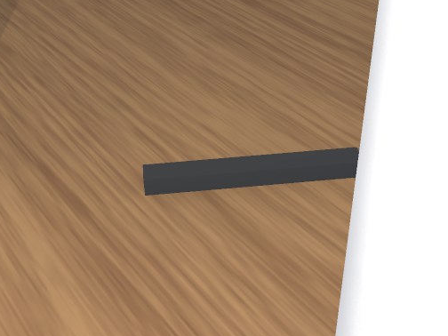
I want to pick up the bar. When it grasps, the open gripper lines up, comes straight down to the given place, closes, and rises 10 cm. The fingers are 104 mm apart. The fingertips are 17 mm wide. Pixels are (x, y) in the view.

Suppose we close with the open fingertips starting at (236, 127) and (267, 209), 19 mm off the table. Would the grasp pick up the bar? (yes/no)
no
